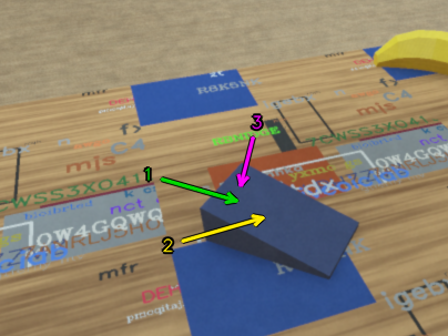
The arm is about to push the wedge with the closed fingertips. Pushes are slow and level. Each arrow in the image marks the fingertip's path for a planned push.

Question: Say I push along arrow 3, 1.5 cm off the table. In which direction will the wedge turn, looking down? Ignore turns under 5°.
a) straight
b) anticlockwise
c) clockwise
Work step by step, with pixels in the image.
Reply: The push goes from (252, 137) to (240, 184).
In the image, it goes mostly down.
The center of mass is at (267, 217). Projected to the push's height, it's at (266, 209).
The push's line passes left of the center of mass.
Pushing down, left of the center of mass, turns it counterclockwise.
Answer: b
